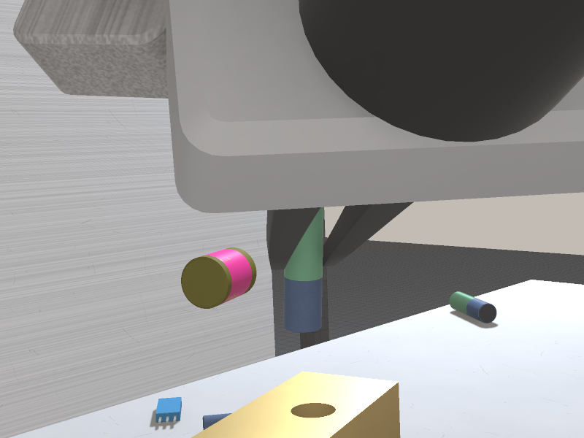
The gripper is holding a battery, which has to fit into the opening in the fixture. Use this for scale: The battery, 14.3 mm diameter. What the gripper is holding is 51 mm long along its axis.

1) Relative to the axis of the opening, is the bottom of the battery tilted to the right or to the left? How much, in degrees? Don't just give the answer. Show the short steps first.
Bottom at (302, 327)
30 mm back along its center line: (303, 249)
If it were straight, that would be at (299, 247)
The difference has a component of 4.2 px to the right
At about 2.7 px/mm, that's 4.2 / 2.7 = 1.6 mm
Its upper end leans asin(1.6 / 30) = 3° that way, so its bottom points to the left
Answer: 3° left

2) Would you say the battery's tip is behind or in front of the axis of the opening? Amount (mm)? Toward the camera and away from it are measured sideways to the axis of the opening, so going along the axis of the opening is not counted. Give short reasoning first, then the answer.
Bottom at (302, 327), opening at (313, 410)
Gap along the axis ≈ 28.8 mm
Pushed straight in, it lands at (305, 401)
Its miss has a component of 8.8 px away from the viewer
Scale that way ≈ 0.88 px/mm
Offset = 8.8 / 0.88 = 10.0 mm
Answer: 10.0 mm behind

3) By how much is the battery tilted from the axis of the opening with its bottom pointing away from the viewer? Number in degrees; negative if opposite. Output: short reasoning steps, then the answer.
If it were straight, the battery would be seen about 77° from end-on
It's seen about 71° from end-on
Its upper end leans 77 - 71 = 6° toward the viewer, so its bottom points away from the viewer
Answer: 6
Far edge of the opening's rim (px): (312, 402)
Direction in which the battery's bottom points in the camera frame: [-0.01, 0.98, 0.19]
